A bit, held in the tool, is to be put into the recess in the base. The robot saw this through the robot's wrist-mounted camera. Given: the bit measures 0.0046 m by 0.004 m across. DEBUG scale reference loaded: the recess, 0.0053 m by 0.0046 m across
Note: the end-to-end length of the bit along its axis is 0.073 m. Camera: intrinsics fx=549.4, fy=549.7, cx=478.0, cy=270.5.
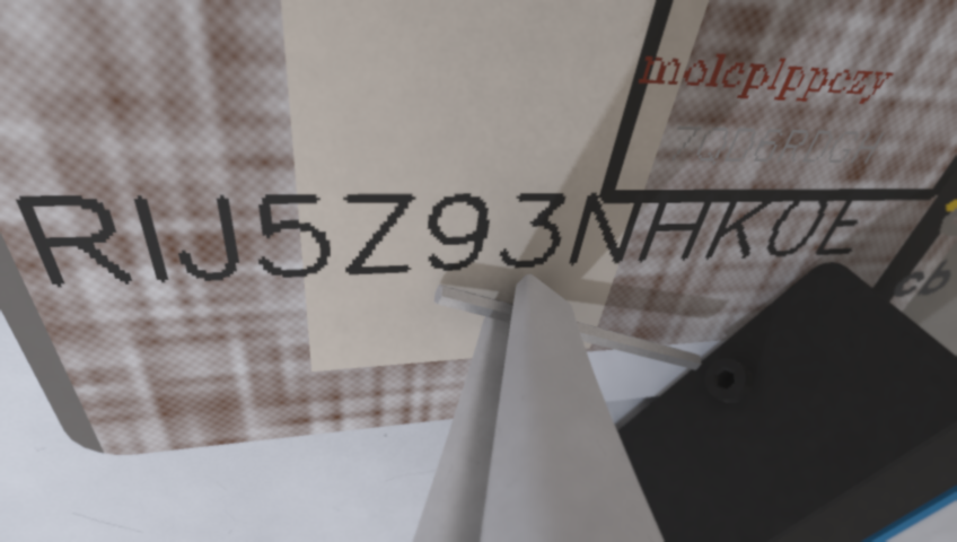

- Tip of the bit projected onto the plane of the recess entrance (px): (715, 372)
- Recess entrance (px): (724, 378)
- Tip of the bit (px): (695, 361)
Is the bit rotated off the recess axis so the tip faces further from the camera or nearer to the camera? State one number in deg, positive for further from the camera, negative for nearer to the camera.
-10
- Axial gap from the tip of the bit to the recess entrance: 10.0 mm
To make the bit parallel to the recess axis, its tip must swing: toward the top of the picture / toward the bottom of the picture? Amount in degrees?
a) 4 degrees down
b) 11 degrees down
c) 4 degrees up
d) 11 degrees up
b
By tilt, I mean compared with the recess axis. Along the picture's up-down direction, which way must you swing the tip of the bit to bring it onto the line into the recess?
Downward
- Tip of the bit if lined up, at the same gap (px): (704, 367)
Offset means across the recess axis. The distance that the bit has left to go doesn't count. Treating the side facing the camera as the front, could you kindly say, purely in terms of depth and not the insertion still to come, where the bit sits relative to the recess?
Behind it
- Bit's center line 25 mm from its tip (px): (618, 341)
